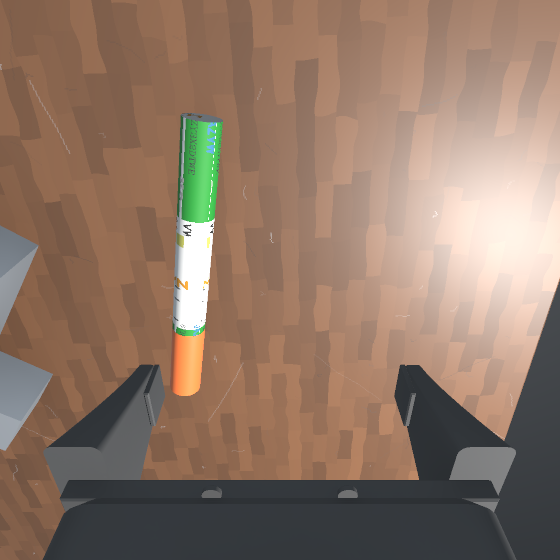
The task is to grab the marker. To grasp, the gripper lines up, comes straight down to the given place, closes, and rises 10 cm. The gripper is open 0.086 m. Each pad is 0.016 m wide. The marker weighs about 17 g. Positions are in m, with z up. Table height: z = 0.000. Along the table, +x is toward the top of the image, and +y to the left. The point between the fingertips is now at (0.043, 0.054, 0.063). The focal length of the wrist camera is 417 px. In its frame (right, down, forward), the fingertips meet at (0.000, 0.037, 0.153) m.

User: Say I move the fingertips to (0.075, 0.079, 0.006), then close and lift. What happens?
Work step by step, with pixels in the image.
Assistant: Open fingertips: (127, 236) and (318, 236)
Their height above the table: 0.006 m
Way in: clear.
The fingers overlap it by 0.011 m from their tips.
Width at the pads: 0.020 m
Once gripped, the pads press on it head-on.
Weight: about 17 g
Center of mass: (192, 275), 0.019 m horizontally from the middle of where it's gripped
The pads can hold that.
Answer: It's held firmly, and lifts cleanly.
